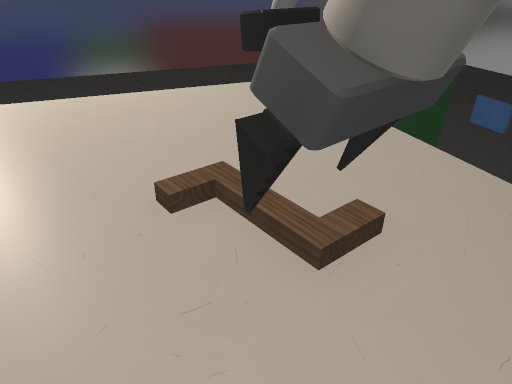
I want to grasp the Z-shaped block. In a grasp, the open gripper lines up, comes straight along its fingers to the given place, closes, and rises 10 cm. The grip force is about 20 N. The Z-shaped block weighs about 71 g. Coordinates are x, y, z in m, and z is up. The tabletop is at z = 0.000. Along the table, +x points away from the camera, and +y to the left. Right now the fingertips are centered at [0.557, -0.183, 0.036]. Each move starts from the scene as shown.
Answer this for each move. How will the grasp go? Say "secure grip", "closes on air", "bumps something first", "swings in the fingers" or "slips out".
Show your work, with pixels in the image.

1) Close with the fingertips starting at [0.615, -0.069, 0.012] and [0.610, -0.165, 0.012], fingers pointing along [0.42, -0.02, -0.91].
Open fingertips: [164, 178] and [270, 182]
Their height above the table: 0.012 m
Way in: clear.
The fingers overlap it by 0.008 m from their tips.
They meet a corner or a slope.
That's too steep for friction to hold.
Answer: slips out

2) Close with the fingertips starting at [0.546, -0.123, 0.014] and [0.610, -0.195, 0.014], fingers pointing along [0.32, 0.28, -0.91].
Open fingertips: [217, 219] and [304, 180]
Their height above the table: 0.014 m
Way in: clear.
The fingers overlap it by 0.005 m from their tips.
Width at the pads: 0.026 m
Once gripped, the pads press on it head-on.
Weight: about 71 g
Center of mass: [262, 206]
The pads can hold that.
Answer: secure grip

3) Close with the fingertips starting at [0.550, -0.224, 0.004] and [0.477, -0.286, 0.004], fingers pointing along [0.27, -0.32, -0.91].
Open fingertips: [348, 228] and [476, 299]
Their height above the table: 0.004 m
Way in: a finger hits the Z-shaped block at [342, 216].
Answer: bumps something first

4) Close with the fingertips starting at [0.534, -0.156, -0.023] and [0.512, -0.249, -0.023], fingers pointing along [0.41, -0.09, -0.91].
Open fingertips: [260, 269] and [390, 290]
Their height above the table: -0.023 m
Way in: a finger hits the table at [400, 279].
Answer: bumps something first

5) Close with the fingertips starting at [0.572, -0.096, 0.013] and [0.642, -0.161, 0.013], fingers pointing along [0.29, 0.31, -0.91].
Open fingertips: [186, 201] and [265, 165]
Their height above the table: 0.013 m
Way in: clear.
The fingers overlap it by 0.006 m from their tips.
Width at the pads: 0.027 m
Once gripped, the pads press on it about 10° from head-on.
Weight: about 71 g
Center of mass: [262, 206]
The pads can hold that.
Answer: secure grip

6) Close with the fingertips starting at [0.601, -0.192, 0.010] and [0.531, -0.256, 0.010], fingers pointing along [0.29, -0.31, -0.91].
Open fingertips: [301, 189] and [400, 238]
Their height above the table: 0.010 m
Way in: clear.
The fingers overlap it by 0.010 m from their tips.
Width at the pads: 0.026 m
Once gripped, the pads press on it head-on.
Weight: about 71 g
Center of mass: [262, 206]
The pads can hold that.
Answer: secure grip
